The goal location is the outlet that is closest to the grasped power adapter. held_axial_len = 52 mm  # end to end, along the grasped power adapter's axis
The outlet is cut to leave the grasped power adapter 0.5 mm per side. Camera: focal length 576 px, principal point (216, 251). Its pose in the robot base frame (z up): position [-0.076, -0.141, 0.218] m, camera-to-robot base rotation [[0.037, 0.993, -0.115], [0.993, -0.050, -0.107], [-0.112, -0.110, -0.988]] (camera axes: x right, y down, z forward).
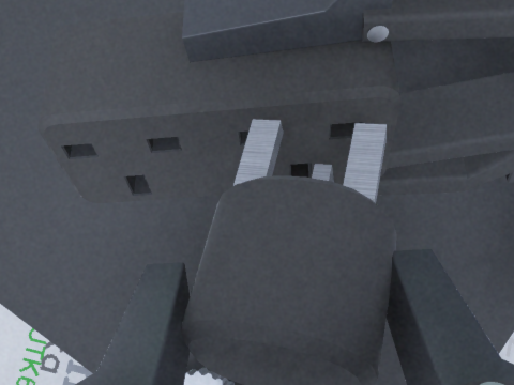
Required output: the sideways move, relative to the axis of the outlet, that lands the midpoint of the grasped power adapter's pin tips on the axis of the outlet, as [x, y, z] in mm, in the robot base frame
[5.3, -4.1, -14.0]
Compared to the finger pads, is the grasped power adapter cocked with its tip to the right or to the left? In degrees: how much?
right, 14°
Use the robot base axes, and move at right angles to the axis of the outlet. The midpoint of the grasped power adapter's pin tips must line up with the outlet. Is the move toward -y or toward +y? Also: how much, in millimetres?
-y, 4.1 mm
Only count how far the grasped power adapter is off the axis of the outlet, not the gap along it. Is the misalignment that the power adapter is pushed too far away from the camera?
No
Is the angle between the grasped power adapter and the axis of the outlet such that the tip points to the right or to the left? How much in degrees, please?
right, 14°
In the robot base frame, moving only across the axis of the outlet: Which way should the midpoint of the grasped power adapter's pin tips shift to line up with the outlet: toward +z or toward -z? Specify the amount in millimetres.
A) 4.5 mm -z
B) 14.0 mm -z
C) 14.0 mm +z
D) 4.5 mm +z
B
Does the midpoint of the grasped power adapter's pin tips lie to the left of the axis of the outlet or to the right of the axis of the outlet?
right
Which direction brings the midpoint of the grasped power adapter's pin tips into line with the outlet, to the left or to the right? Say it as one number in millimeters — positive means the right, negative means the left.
-5.3
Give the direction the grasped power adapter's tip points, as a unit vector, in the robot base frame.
[-0.91, 0.25, -0.34]
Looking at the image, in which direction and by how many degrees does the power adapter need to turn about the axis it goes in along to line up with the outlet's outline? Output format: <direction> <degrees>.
clockwise 7
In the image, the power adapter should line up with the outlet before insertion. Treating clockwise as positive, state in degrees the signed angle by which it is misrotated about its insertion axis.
-7°
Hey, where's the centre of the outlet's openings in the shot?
(300, 157)
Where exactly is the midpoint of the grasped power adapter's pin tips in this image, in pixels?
(322, 153)
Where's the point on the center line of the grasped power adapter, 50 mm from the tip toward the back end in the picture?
(276, 363)
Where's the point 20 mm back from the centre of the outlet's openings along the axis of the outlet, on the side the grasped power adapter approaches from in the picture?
(305, 224)
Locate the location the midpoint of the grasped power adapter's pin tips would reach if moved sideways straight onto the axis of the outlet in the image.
(303, 190)
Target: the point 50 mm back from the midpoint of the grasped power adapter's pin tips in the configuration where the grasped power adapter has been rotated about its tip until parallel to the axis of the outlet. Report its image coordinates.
(343, 369)
